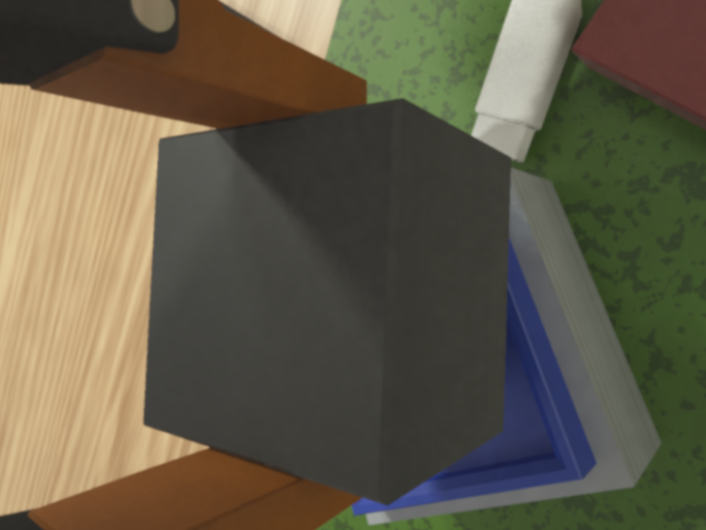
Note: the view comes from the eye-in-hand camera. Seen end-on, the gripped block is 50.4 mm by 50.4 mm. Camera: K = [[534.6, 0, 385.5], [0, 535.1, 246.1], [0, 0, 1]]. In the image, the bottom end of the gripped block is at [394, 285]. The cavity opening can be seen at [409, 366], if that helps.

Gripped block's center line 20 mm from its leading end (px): [335, 286]
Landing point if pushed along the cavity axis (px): [426, 283]
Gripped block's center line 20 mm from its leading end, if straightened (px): [330, 290]

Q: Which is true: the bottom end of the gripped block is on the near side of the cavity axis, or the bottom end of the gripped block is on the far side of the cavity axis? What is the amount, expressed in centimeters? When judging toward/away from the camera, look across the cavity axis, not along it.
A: Near side, 0.90 cm

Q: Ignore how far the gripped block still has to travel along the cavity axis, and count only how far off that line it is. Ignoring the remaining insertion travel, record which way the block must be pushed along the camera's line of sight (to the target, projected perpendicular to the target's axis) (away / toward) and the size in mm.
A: Away, 9.0 mm

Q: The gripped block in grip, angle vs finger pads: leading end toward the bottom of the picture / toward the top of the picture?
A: Down

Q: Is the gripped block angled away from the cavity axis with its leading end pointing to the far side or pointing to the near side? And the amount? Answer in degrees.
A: Far side, 3°

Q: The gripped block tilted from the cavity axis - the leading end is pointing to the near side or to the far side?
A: Far side

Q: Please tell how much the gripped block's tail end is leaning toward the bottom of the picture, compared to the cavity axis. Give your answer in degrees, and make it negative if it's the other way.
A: -1

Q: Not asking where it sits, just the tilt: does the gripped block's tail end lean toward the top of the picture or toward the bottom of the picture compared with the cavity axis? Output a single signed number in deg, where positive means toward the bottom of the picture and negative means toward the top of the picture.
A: -1

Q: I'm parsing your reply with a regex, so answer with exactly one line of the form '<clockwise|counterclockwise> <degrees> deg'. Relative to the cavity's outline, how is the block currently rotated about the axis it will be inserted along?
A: clockwise 23 deg

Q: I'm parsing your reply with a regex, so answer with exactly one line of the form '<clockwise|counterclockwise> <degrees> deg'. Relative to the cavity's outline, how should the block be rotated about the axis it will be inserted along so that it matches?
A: counterclockwise 23 deg
